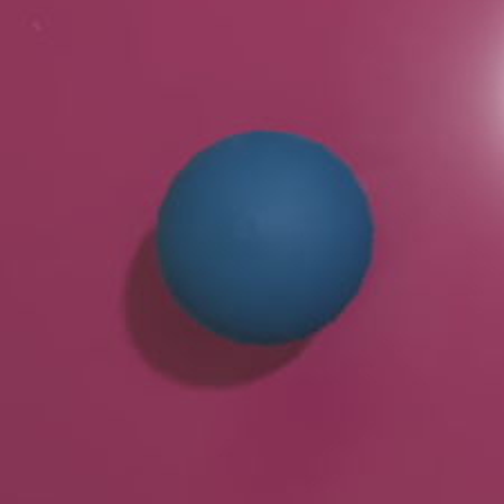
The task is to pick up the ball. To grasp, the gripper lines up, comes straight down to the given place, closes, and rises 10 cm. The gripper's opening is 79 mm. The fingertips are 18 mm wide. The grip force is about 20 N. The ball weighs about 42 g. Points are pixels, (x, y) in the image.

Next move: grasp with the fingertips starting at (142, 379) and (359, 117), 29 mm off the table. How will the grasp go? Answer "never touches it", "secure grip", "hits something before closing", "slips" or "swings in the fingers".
secure grip
